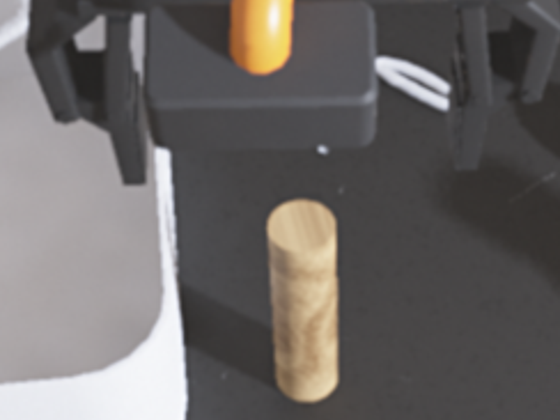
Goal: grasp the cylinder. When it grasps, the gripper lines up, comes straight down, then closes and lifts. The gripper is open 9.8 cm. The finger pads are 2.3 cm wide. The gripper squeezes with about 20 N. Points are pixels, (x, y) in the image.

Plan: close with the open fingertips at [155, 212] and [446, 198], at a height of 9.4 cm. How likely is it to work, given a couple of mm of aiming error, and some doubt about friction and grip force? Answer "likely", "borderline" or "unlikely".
unlikely
